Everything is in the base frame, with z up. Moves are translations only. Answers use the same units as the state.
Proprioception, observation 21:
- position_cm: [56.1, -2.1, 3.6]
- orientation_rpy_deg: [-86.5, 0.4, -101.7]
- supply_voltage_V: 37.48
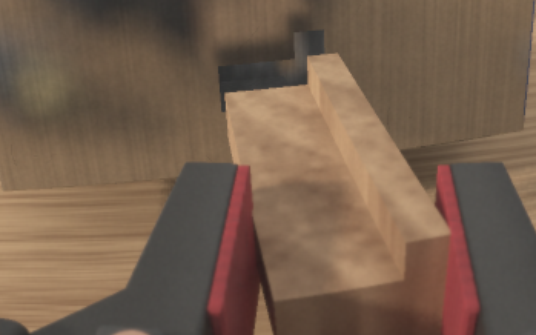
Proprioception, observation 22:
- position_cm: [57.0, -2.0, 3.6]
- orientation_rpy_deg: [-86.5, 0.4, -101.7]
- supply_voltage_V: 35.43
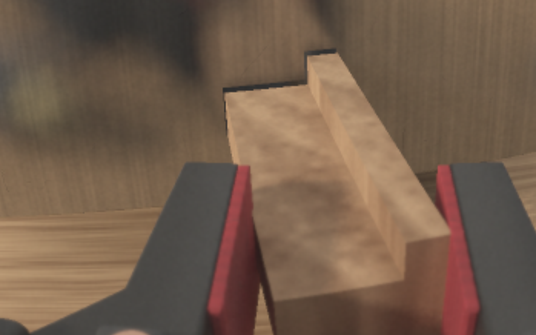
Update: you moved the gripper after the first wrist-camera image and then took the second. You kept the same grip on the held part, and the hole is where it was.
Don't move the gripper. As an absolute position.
[57.0, -2.0, 3.6]
